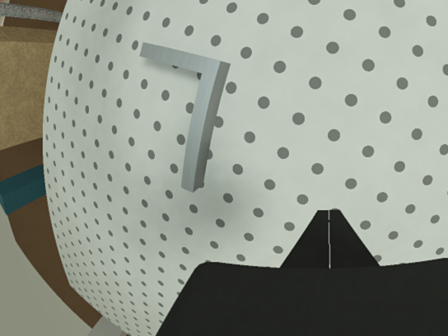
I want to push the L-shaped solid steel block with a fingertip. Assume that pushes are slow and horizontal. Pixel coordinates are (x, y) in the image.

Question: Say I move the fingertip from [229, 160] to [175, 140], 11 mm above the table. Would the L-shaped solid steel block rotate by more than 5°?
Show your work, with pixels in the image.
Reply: In the image, it goes mostly left.
The center of mass is at [190, 98].
The push's line passes below the center of mass.
Pushing left, below the center of mass, turns it clockwise.
Answer: Yes
